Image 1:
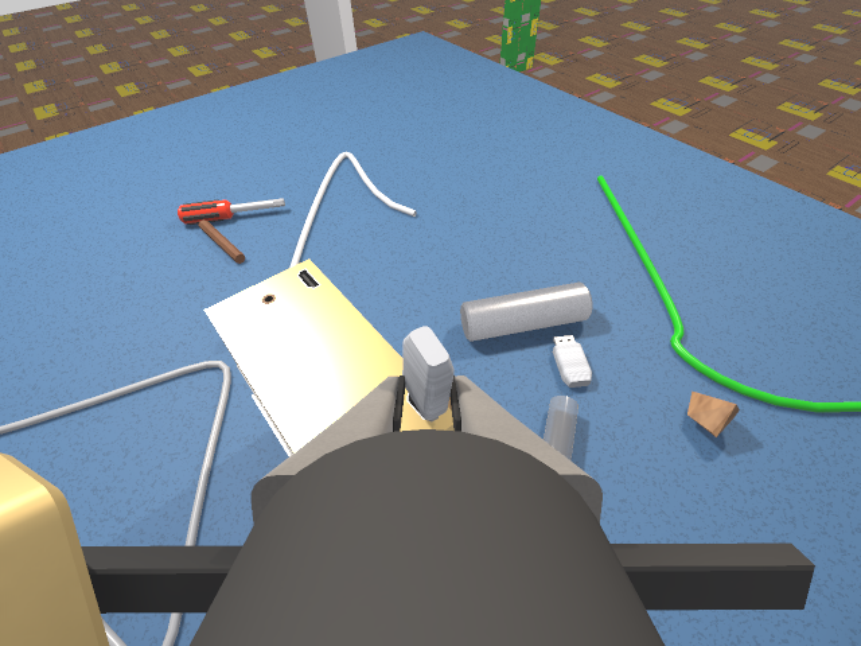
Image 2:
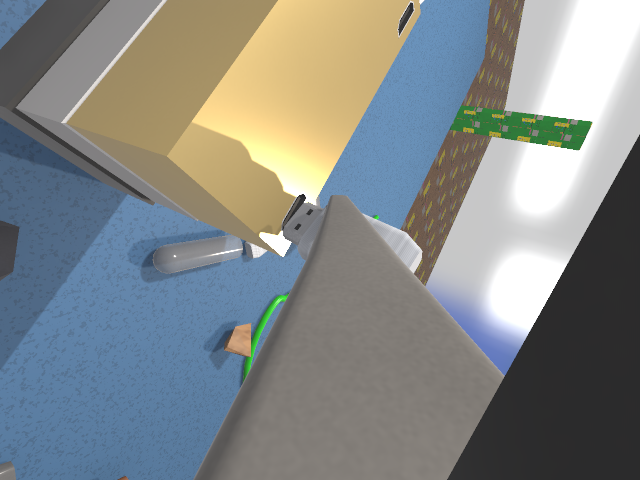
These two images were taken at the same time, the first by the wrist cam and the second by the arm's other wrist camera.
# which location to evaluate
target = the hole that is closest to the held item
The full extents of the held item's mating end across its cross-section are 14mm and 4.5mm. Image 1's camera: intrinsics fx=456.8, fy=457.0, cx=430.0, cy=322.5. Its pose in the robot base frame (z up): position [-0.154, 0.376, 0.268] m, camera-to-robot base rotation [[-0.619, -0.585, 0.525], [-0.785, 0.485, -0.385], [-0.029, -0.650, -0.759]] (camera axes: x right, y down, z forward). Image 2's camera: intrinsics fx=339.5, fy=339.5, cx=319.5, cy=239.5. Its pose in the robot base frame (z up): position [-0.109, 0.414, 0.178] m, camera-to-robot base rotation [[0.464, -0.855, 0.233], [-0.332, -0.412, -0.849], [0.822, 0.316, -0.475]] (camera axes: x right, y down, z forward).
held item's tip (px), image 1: (423, 406)
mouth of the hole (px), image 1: (420, 406)
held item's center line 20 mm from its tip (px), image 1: (426, 379)
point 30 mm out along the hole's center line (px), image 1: (416, 359)
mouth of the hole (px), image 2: (293, 212)
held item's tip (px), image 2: (295, 218)
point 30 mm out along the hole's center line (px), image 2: (377, 241)
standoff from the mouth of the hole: 1.9 mm
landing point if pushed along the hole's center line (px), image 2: (290, 216)
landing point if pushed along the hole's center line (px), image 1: (423, 409)
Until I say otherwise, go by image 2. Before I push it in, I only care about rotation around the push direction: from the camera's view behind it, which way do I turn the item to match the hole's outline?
Counterclockwise
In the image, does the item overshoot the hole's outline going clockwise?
Yes.
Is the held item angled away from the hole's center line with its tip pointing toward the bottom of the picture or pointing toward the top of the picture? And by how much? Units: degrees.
up, 5.6°
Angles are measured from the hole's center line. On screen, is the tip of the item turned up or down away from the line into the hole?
up
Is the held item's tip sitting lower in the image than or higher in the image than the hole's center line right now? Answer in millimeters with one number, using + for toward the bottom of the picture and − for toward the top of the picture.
1.6
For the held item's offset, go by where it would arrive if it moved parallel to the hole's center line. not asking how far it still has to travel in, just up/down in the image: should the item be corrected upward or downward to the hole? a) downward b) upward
b
